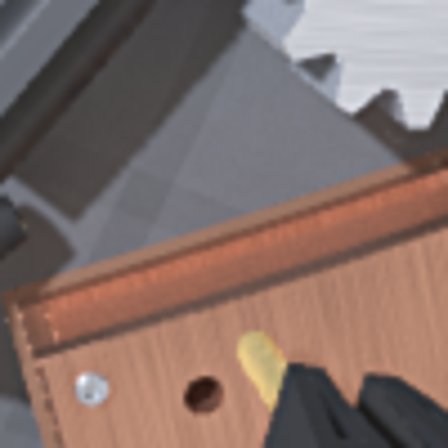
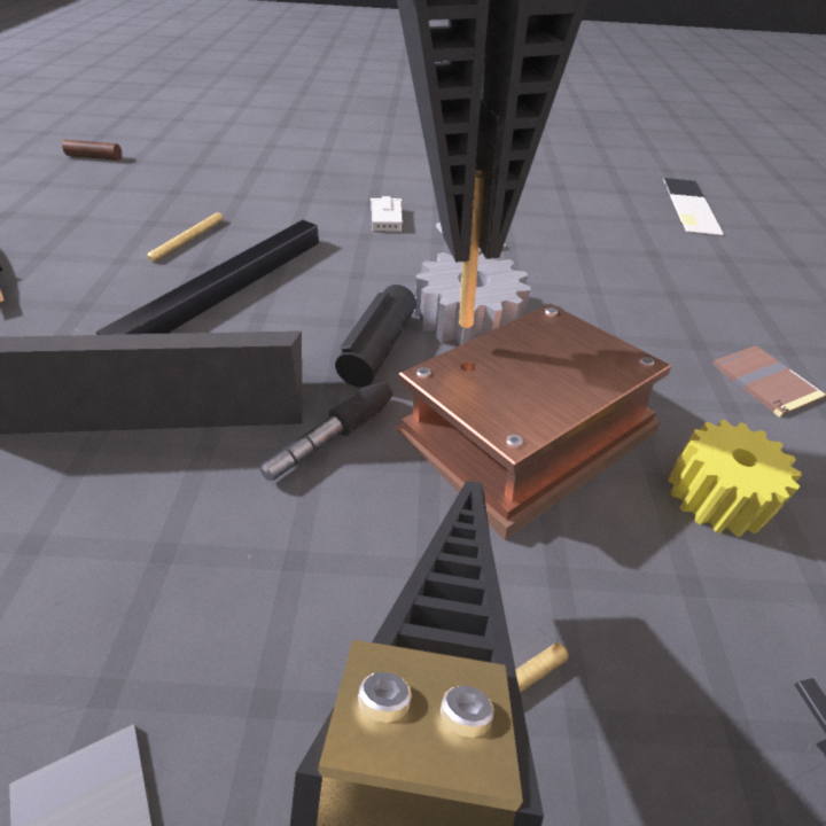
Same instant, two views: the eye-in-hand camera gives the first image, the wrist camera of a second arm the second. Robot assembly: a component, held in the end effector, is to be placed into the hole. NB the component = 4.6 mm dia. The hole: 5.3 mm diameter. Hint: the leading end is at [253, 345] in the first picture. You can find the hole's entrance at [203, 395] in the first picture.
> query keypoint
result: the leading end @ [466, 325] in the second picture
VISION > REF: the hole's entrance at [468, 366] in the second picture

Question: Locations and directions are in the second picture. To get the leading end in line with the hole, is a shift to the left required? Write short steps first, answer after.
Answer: Leading end at [466, 325], hole at [468, 366]
Gap along the axis ≈ 9.0 mm
Pushed straight in, it lands at [465, 348]
Its miss has a component of 4.5 px to the left
Scale that way ≈ 3.1 px/mm
Offset = 4.5 / 3.1 = 1.5 mm
Answer: no

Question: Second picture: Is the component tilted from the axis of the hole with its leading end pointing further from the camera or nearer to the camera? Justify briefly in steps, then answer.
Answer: If it were straight, the component would be seen about 58° from end-on
It's seen about 55° from end-on
Its rear end leans 58 - 55 = 3° nearer to the camera, so its leading end points further from the camera
Answer: further

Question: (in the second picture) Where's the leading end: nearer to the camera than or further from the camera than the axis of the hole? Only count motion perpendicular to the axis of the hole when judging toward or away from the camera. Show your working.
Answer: The second picture: leading end at [466, 325], hole at [468, 366]
The first picture: leading end at [253, 345], hole at [203, 395]
Let g be the gap along the axis, d the offset away from the second picture's camera, and s the offset to the right in the second picture
s ≈ -1.5 mm
In the second picture it looks 13.3 mm out along the axis: 0.81 g + 0.59 d = 13.3
In the first picture it looks 8.1 mm across the axis (right is positive): 0.86 d + 0.5 s = 8.1
Solving: g = 8.9 mm, d = 10.3 mm
Answer: further
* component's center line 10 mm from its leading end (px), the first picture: [276, 381]
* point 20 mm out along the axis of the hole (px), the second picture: [471, 311]
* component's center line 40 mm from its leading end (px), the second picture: [474, 202]
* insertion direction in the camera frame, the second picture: [0.02, 0.76, 0.65]
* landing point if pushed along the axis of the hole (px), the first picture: [233, 321]
